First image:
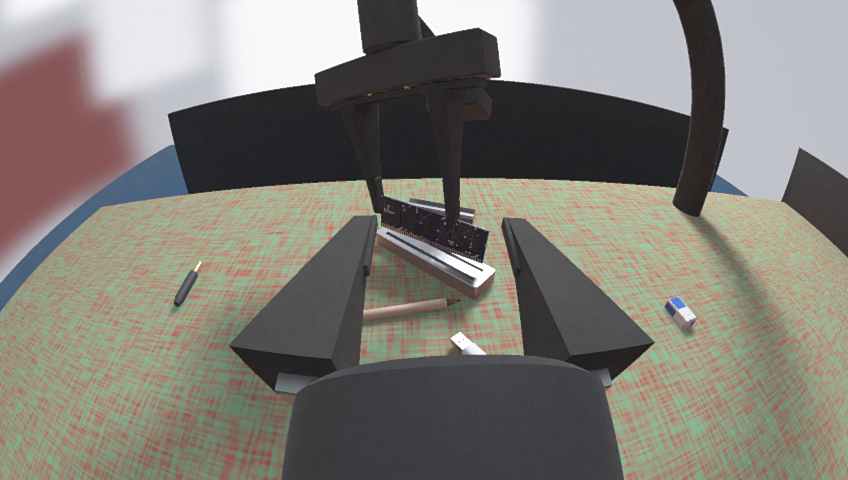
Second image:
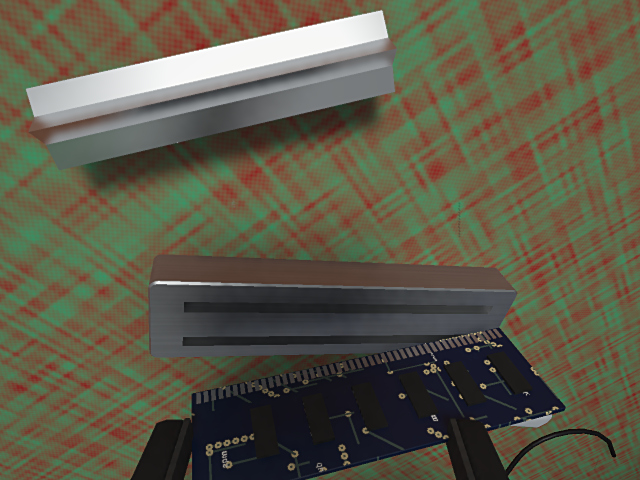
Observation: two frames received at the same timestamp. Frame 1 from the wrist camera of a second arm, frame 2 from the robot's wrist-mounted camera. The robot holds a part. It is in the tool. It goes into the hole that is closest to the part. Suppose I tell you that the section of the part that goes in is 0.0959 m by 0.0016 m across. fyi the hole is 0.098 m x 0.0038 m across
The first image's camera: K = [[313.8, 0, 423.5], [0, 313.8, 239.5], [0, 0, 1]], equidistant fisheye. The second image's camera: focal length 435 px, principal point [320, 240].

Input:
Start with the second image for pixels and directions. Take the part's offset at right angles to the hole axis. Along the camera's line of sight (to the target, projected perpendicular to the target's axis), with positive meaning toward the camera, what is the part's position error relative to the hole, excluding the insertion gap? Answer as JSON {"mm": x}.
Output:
{"mm": 1.2}

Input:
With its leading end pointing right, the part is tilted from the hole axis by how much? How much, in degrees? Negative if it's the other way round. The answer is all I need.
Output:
-3

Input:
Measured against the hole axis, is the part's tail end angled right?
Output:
Yes

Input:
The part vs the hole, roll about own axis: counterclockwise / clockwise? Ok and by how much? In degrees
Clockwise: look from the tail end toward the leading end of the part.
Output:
12° counterclockwise

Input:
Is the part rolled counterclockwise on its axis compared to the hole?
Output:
Yes
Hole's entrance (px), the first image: [425, 253]
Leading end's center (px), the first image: [428, 243]
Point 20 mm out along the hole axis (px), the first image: [426, 233]
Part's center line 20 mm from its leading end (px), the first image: [430, 222]
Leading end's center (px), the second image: [356, 359]
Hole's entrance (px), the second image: [343, 339]
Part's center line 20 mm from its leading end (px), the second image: [380, 417]
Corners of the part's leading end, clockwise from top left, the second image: [200, 391], [492, 328], [491, 332], [201, 394]
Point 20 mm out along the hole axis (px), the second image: [360, 392]
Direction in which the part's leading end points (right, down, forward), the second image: [-0.25, -0.53, 0.81]
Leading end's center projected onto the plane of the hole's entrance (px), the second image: [348, 335]
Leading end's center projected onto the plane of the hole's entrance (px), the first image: [428, 253]

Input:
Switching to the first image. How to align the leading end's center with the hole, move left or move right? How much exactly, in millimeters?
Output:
2.1 mm left

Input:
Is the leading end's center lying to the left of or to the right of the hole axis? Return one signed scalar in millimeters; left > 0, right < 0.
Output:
-2.1
